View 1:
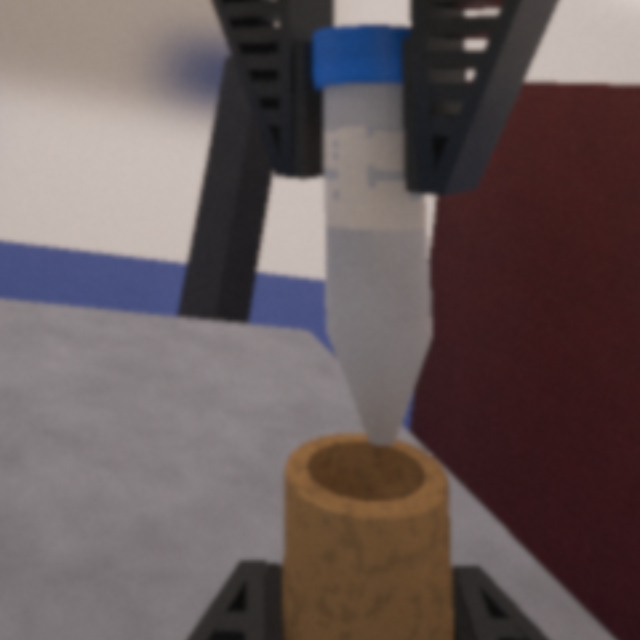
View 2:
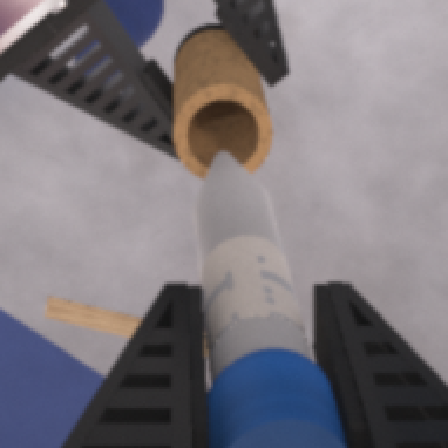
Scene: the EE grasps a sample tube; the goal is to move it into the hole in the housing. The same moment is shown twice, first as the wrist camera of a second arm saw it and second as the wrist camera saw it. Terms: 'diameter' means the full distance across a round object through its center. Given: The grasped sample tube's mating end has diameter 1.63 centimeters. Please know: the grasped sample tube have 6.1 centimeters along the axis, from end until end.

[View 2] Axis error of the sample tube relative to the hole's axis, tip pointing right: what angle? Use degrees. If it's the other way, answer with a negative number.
-2.9
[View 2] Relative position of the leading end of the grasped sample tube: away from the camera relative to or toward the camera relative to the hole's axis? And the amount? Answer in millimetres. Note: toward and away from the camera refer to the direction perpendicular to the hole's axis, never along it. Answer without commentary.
4.1 mm away
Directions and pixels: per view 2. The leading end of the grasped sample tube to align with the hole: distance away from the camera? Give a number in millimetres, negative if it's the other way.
-4.1
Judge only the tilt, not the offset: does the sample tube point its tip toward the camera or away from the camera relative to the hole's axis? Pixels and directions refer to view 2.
toward
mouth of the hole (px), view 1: (365, 469)
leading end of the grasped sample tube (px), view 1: (381, 440)
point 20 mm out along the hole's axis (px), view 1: (364, 318)
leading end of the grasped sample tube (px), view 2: (222, 159)
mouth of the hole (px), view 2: (223, 135)
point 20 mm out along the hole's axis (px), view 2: (230, 197)
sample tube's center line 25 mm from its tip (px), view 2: (240, 253)
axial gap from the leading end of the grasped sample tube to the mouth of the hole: 2.5 mm
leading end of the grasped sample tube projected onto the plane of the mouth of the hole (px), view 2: (222, 152)
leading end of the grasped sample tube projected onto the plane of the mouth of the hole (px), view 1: (382, 459)
